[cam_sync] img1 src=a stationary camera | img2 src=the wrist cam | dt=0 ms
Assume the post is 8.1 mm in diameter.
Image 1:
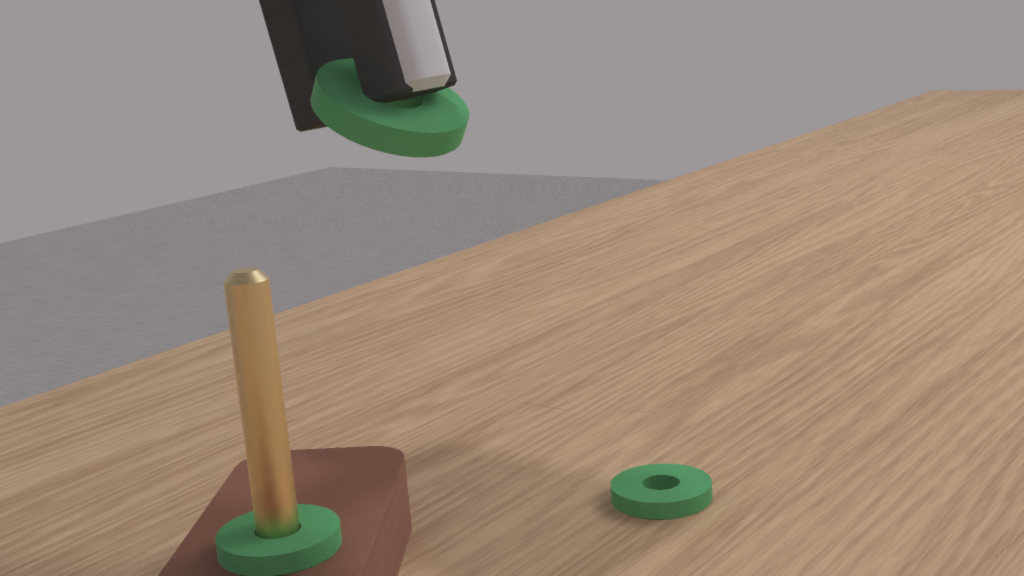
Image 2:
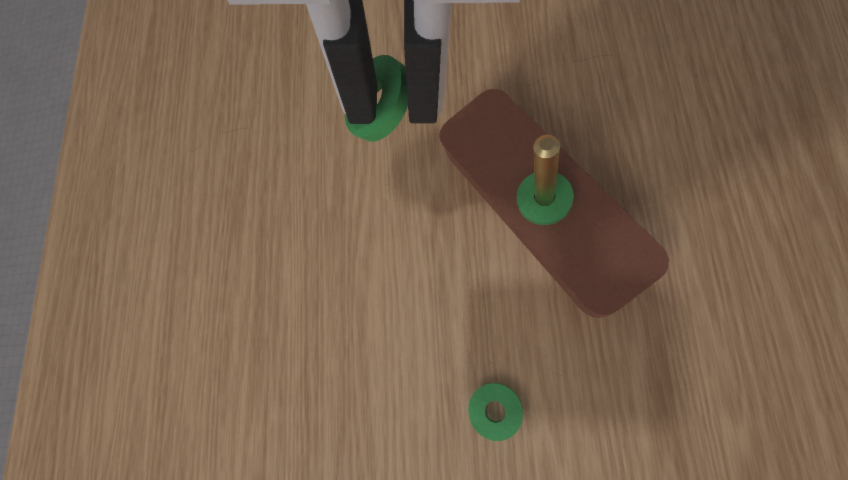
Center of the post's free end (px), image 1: (245, 270)
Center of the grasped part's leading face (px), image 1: (387, 119)
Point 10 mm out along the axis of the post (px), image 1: (238, 215)
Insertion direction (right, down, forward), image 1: [0.07, 0.97, 0.24]
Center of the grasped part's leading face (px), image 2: (382, 102)
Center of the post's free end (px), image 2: (546, 143)
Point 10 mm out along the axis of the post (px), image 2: (547, 128)
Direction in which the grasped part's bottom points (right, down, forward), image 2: [0.66, 0.17, 0.73]
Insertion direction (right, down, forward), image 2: [0.25, 0.23, 0.94]
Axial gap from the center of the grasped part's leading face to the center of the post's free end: 28.1 mm
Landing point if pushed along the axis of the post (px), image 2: (410, 146)
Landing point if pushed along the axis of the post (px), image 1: (404, 302)
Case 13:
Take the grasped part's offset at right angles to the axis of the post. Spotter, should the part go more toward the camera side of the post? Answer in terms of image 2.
Yes
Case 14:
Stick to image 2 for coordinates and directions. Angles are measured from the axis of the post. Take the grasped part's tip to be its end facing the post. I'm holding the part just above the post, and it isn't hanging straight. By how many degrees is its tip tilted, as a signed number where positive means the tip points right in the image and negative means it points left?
26°
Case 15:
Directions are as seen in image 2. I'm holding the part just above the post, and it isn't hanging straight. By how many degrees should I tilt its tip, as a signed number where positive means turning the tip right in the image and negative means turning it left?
-26°
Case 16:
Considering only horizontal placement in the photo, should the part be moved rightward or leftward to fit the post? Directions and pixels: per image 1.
It should be moved leftward.
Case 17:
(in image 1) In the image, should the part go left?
Yes
